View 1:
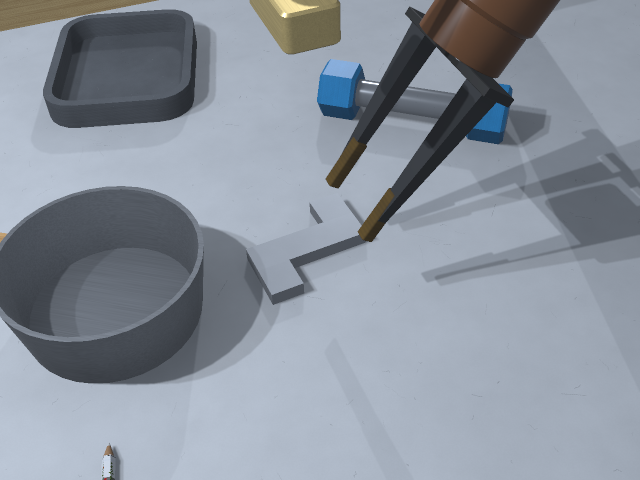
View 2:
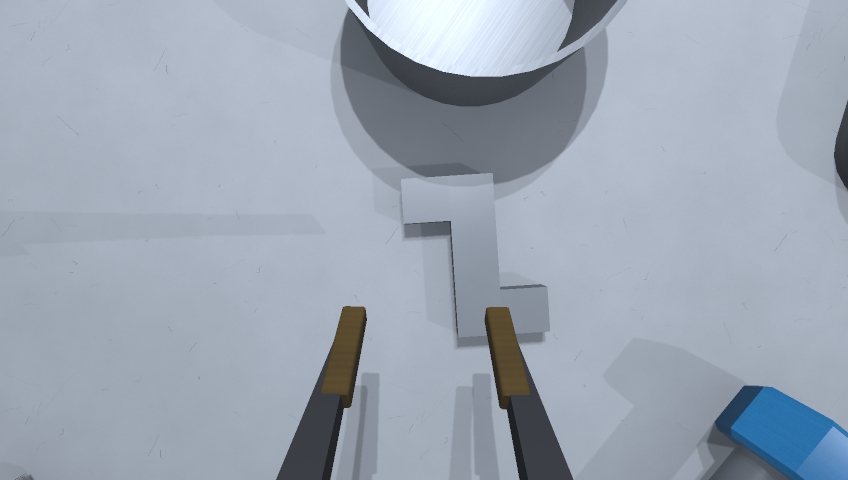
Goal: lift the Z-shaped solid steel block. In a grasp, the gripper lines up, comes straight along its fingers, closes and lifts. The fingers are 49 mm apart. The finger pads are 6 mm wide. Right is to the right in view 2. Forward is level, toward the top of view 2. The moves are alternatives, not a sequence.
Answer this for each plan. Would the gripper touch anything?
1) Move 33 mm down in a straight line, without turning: No.
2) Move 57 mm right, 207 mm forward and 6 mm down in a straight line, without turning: Yes.
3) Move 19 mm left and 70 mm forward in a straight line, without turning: No.
